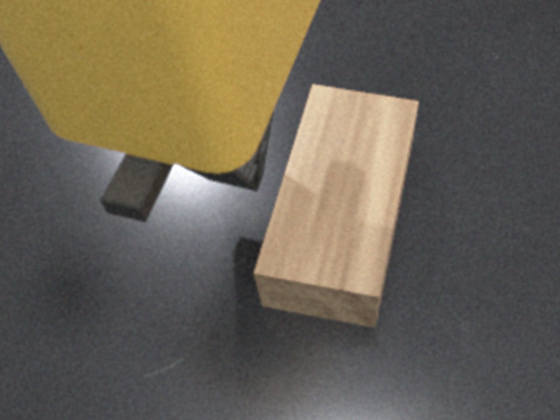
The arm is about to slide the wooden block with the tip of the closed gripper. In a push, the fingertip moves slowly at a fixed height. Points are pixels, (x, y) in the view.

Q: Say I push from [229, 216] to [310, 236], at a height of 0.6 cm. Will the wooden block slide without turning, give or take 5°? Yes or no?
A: No
